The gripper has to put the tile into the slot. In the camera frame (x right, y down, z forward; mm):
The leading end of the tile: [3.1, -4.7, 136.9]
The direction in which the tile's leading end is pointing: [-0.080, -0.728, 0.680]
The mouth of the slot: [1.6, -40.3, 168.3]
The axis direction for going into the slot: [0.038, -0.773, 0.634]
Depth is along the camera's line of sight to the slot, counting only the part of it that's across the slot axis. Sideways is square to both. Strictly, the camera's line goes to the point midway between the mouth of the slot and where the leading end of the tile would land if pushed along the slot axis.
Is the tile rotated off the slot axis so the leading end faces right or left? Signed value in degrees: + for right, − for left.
-6.7
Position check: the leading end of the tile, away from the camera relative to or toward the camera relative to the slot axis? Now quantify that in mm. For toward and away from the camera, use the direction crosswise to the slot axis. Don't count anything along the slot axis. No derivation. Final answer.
1.8 mm toward
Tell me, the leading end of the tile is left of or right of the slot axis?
Right
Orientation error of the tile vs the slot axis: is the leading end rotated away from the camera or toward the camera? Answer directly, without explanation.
Away
